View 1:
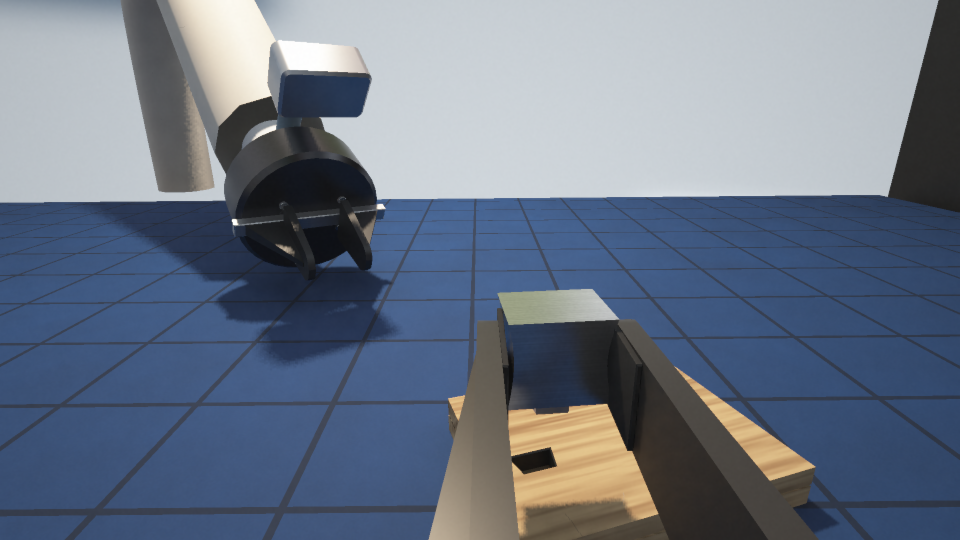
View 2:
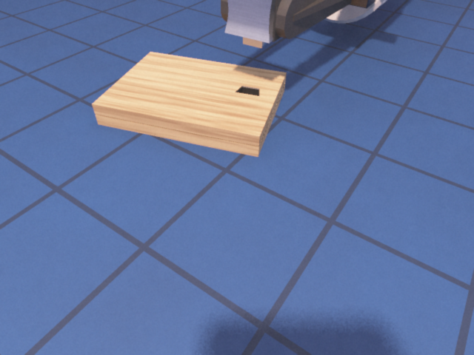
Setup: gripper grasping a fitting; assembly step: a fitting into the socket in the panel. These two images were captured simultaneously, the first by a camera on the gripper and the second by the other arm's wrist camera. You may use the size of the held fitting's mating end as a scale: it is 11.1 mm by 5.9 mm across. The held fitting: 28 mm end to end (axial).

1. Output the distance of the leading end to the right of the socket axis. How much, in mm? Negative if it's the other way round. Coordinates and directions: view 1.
3.4
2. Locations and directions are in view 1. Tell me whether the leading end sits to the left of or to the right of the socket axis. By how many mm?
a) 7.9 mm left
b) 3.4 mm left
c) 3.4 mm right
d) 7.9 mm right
c
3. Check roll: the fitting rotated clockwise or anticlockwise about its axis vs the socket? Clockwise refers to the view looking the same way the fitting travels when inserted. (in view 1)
Clockwise
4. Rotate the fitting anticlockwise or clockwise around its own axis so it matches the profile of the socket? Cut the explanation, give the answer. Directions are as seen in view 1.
Anticlockwise
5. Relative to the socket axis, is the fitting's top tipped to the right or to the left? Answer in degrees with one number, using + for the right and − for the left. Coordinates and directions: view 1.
0
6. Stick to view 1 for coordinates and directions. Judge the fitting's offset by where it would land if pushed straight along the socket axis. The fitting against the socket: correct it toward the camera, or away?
away
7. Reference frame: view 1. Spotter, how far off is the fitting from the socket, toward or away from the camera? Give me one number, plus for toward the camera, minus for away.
+7.0 mm
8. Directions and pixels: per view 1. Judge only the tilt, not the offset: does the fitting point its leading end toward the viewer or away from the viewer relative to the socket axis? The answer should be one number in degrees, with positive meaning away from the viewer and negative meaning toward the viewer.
0
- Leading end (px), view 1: (549, 407)
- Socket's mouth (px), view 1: (534, 460)
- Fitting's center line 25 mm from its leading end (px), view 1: (553, 318)
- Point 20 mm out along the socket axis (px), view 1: (536, 400)
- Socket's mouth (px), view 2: (248, 90)
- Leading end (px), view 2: (254, 44)
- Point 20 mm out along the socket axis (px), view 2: (250, 55)
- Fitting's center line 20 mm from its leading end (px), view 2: (256, 3)
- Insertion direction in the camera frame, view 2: [-0.02, 0.72, 0.69]
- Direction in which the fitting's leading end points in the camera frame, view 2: [-0.02, 0.72, 0.69]
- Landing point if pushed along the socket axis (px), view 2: (252, 83)
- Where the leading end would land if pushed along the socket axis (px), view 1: (546, 479)
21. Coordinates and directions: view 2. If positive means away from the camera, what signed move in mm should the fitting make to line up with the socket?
-7.6 mm
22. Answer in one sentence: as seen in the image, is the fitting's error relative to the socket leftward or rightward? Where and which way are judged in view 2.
Its error is rightward.
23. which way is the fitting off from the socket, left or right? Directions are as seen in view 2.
right
